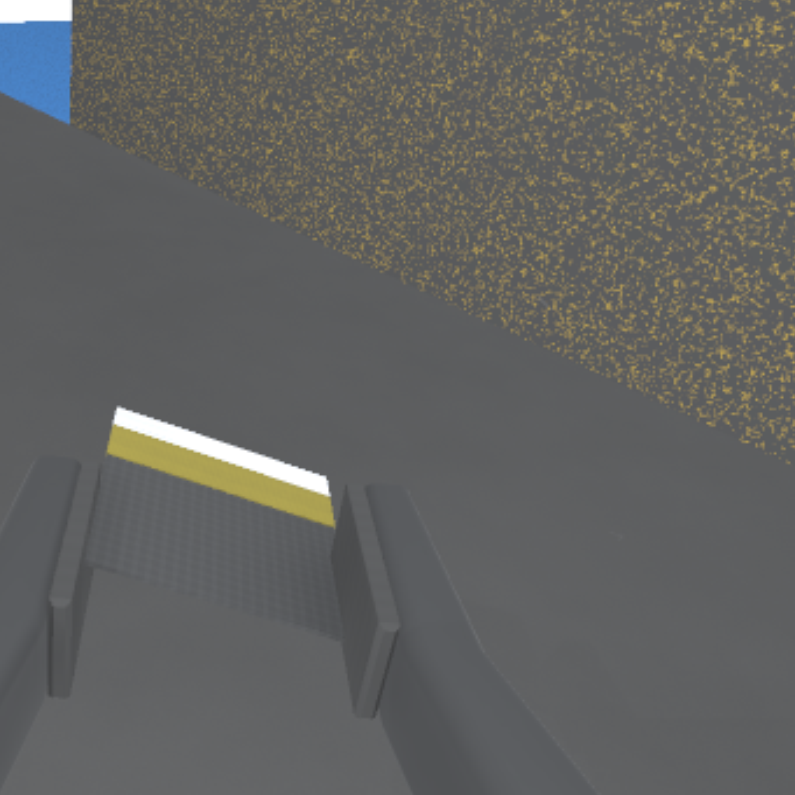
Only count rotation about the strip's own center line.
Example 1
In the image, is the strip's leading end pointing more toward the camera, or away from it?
Away
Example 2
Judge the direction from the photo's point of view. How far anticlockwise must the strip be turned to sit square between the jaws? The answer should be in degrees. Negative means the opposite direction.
+15.4
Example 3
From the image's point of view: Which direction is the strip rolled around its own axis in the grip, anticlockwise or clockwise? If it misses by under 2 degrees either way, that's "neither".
Clockwise
